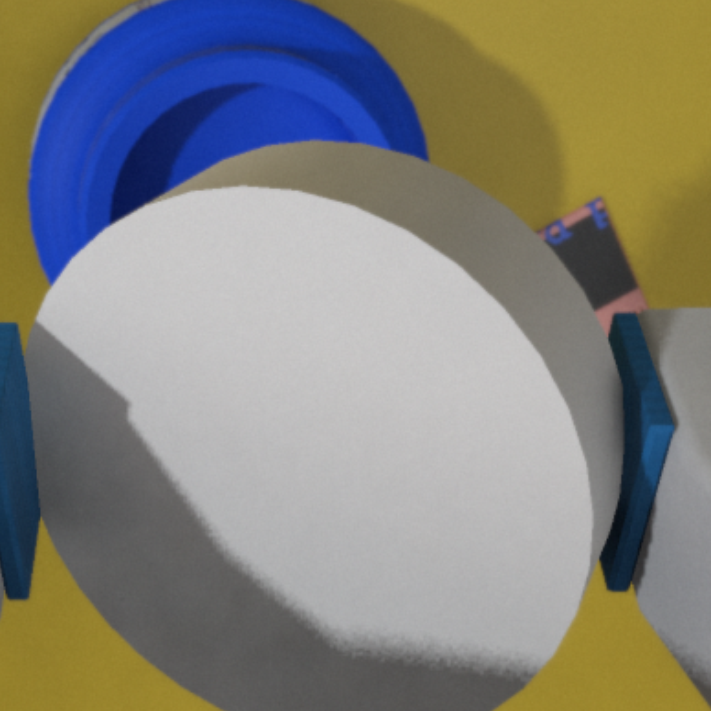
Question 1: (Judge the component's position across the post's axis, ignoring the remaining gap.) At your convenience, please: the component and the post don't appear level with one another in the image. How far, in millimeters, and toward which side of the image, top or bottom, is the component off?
Toward the bottom, 2.0 mm

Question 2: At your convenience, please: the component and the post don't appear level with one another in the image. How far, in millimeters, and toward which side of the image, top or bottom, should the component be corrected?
Toward the top, 2.0 mm

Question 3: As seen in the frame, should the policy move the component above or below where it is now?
Above

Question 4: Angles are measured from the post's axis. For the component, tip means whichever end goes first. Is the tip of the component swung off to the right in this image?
Yes.

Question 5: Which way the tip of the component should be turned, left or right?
It should be turned to the left.

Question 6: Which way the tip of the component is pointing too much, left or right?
It points too much to the right.

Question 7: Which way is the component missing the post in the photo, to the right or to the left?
It's missing it to the left.

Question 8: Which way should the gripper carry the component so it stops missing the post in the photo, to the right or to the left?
It should carry it to the right.

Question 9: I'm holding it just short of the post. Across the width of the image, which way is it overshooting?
To the left.

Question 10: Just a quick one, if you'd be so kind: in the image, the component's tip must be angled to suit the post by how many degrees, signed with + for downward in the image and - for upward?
+5.3°

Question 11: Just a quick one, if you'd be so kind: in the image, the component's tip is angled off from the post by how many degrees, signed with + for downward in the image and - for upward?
-5.3°

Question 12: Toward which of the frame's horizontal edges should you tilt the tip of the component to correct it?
Toward the bottom edge
